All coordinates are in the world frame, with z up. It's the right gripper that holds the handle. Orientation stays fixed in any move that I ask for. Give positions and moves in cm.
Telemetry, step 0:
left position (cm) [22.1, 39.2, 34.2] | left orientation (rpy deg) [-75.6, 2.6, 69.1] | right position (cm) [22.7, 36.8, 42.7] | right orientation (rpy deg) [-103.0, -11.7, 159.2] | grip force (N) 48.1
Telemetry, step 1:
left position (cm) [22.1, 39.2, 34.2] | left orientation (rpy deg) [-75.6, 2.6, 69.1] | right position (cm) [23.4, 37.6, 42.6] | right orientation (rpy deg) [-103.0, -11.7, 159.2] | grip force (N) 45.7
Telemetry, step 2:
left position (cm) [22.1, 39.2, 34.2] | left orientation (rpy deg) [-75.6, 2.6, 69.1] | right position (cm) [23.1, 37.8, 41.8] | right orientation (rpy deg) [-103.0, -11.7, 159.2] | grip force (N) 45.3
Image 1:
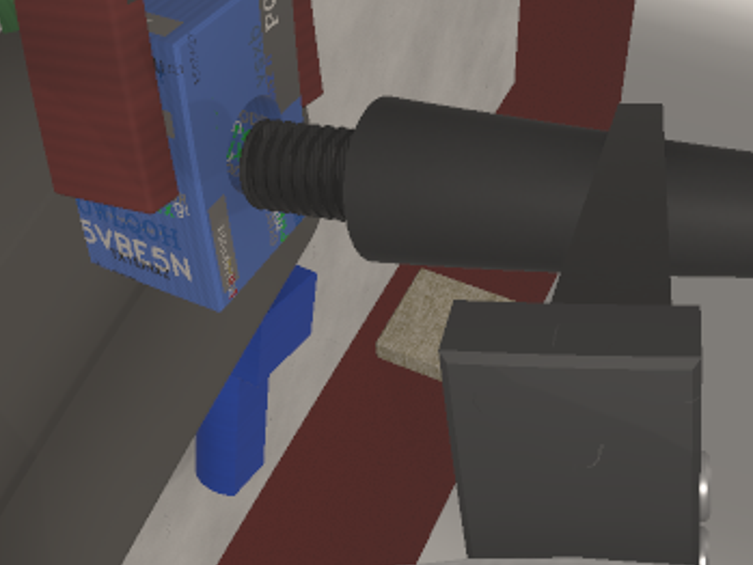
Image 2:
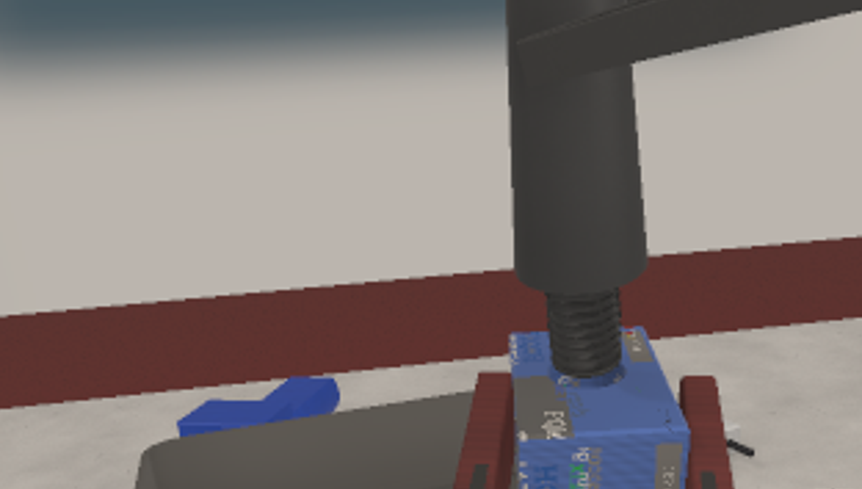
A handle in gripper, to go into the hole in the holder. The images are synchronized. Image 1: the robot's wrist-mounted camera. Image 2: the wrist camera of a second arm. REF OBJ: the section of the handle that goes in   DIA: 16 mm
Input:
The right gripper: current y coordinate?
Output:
37.8
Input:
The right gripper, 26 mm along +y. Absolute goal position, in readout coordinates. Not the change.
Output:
[23.1, 40.4, 41.8]
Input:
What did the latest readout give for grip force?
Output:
45.3 N
